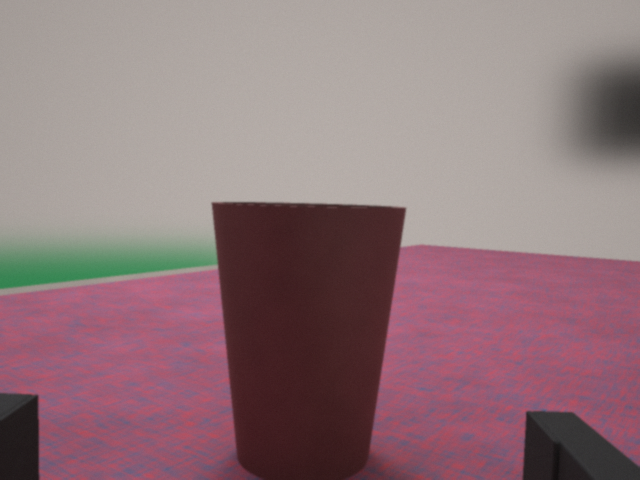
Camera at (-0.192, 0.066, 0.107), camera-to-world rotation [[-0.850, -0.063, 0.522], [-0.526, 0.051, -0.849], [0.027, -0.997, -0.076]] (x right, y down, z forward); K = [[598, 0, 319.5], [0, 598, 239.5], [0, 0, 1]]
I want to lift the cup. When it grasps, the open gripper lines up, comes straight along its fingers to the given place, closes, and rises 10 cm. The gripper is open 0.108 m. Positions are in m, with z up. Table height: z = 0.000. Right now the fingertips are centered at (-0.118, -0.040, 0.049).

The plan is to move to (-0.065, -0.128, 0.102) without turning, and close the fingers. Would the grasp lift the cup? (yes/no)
yes
